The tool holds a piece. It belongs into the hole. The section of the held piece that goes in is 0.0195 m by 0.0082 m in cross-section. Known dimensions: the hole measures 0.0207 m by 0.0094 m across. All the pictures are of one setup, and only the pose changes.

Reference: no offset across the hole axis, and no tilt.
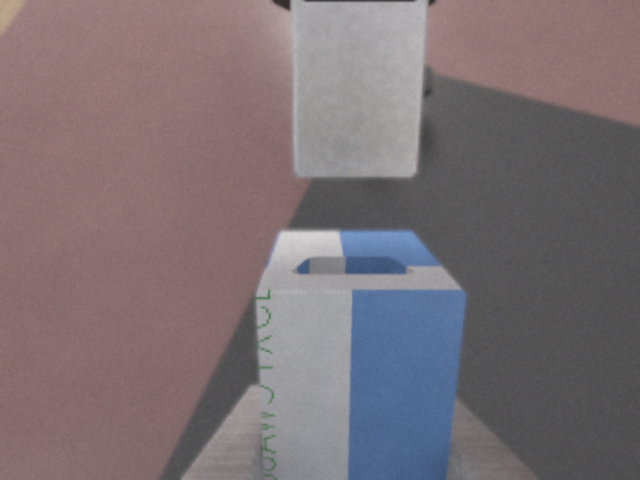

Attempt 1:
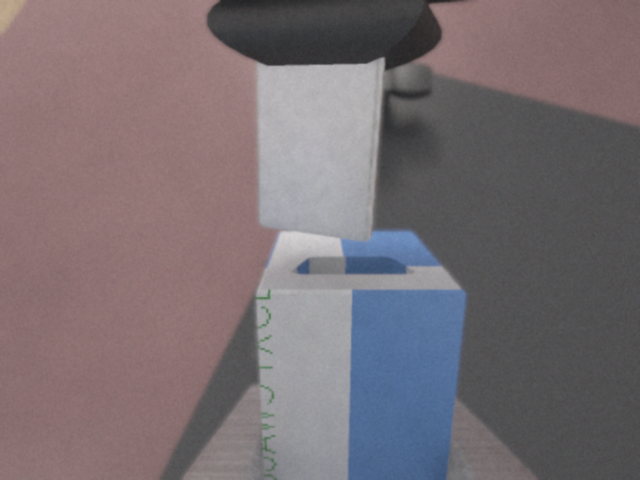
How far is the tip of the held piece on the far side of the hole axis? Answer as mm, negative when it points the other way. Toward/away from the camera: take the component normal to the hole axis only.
-3.1
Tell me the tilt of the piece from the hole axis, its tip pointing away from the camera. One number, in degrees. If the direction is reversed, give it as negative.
0
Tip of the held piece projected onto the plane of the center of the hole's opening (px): (319, 270)

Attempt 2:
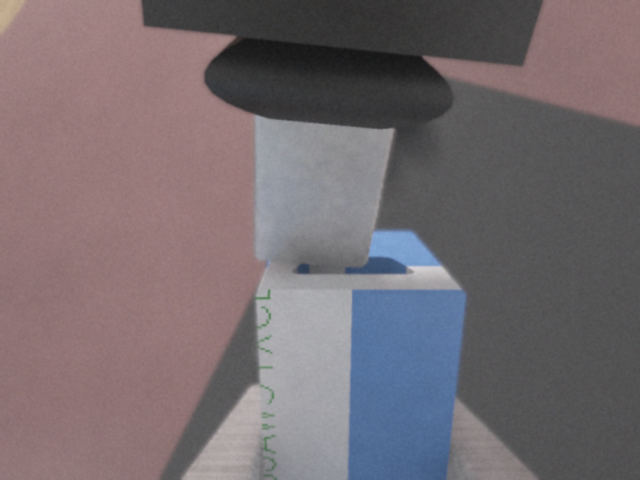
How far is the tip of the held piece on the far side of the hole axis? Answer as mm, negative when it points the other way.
+1.3
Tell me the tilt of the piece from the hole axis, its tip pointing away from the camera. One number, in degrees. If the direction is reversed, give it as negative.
+19
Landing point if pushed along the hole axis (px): (310, 262)

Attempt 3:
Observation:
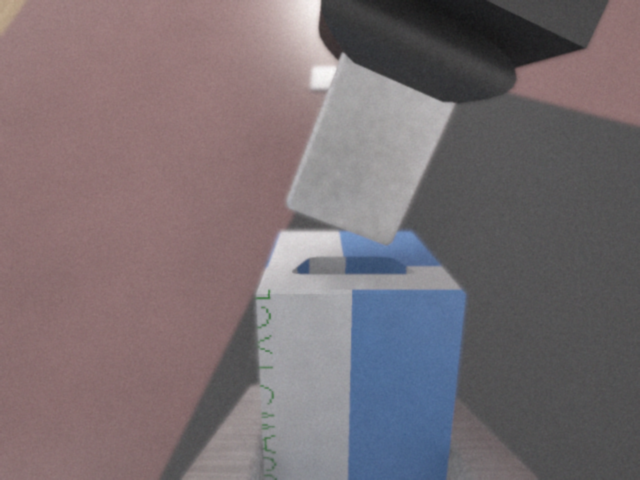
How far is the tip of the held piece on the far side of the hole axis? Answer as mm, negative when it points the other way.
+2.1
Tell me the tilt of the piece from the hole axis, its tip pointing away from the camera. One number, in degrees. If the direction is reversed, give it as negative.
-2
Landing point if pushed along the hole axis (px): (336, 260)

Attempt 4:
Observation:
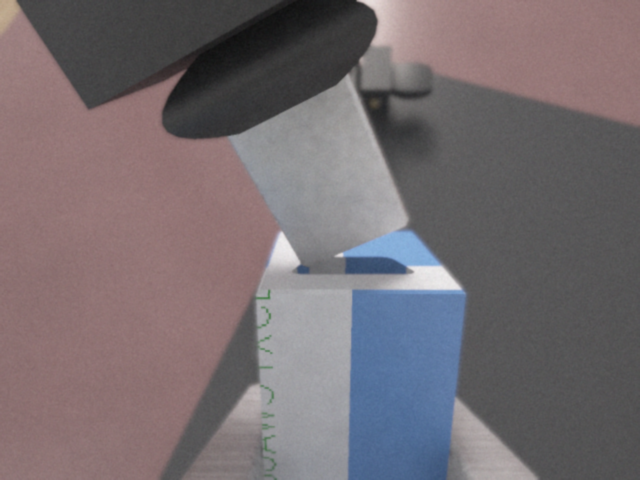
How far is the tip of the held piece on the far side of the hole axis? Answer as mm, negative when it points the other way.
+0.4
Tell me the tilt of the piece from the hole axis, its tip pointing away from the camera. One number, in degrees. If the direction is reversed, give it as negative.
+15
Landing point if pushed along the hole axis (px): (353, 264)

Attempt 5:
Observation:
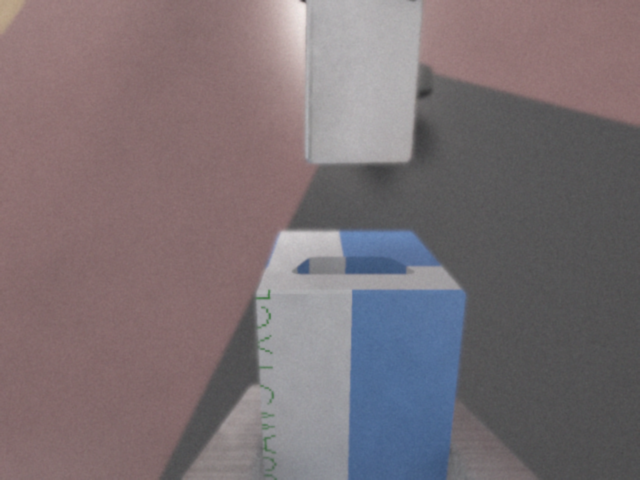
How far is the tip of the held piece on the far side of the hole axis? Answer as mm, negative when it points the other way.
+3.3
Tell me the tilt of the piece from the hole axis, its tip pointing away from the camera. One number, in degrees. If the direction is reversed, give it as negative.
0
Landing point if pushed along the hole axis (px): (349, 258)

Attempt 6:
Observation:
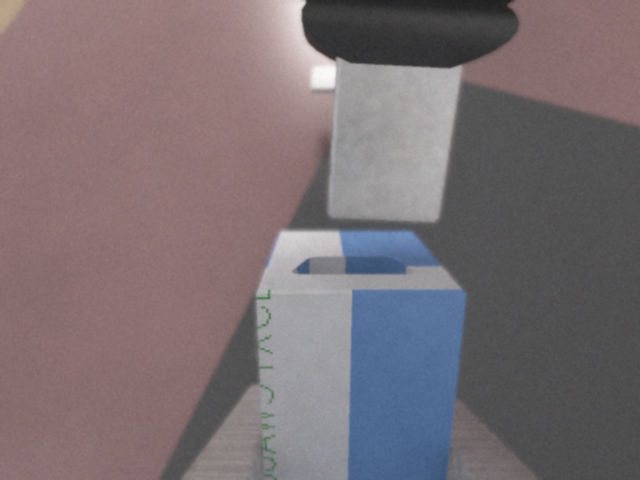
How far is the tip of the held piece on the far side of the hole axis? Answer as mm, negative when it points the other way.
+4.8
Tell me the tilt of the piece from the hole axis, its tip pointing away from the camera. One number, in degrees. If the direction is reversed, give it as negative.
+4
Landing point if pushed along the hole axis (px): (378, 257)

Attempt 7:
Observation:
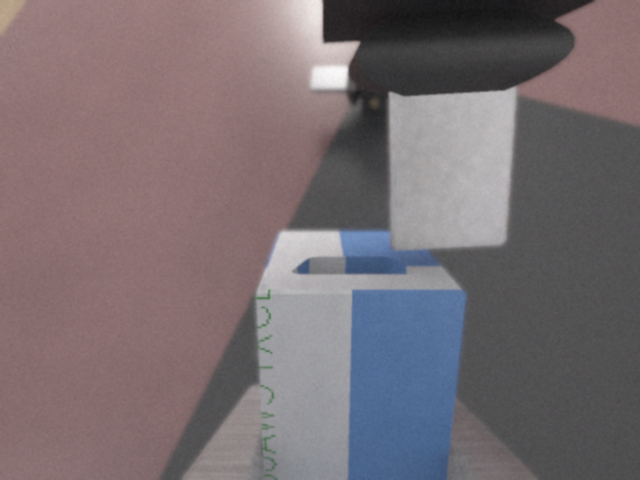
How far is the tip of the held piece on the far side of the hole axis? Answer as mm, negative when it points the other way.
+4.4
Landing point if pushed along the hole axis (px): (440, 262)
